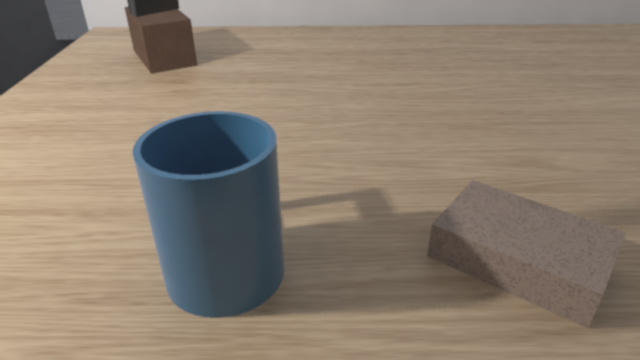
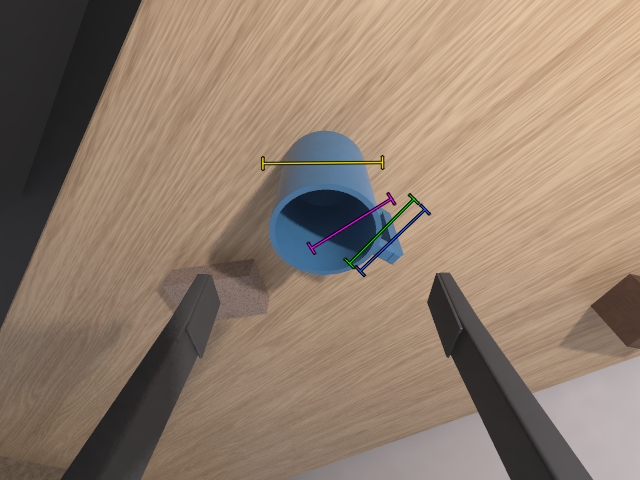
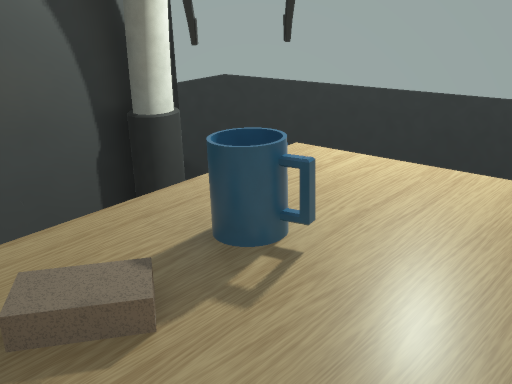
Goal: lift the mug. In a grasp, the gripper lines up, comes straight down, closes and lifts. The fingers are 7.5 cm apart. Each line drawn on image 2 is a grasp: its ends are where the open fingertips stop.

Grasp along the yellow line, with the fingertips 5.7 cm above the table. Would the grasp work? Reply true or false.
false

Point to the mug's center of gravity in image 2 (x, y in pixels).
[331, 198]
